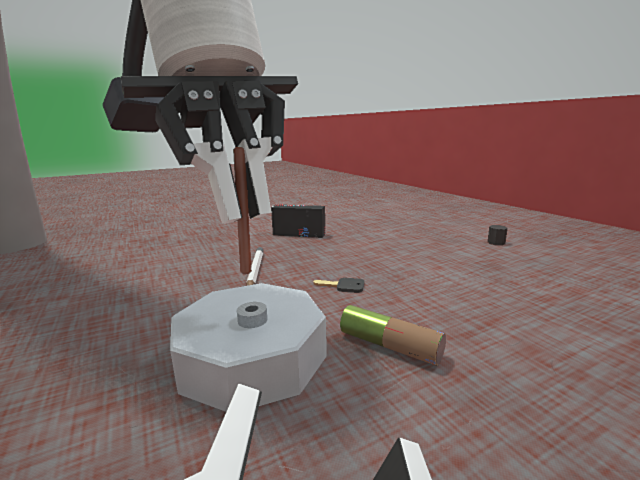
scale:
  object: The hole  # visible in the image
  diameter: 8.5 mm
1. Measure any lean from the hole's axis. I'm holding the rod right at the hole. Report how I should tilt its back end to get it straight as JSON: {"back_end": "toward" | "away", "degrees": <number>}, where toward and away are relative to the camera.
{"back_end": "toward", "degrees": 13.1}
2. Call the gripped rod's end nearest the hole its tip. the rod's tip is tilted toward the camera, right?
yes
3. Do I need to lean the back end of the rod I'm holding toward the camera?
Yes.
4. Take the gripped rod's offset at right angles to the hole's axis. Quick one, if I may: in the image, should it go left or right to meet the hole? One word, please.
right
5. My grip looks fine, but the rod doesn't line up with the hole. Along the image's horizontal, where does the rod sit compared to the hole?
To the left of it.
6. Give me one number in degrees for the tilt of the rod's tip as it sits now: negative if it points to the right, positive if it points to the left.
+2.0°
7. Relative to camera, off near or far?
Far
